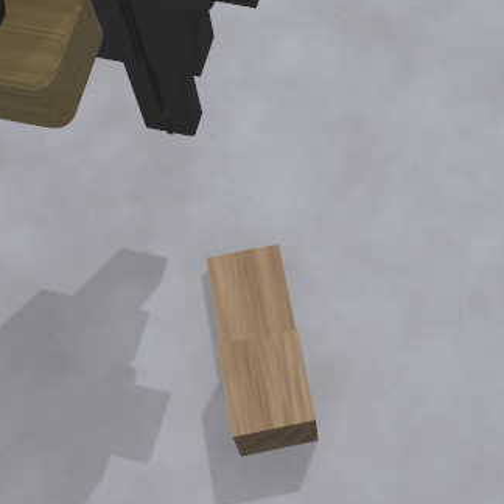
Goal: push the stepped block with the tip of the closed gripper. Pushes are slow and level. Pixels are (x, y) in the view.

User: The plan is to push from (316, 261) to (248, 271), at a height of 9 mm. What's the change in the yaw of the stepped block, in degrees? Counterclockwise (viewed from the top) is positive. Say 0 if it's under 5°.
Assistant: 24
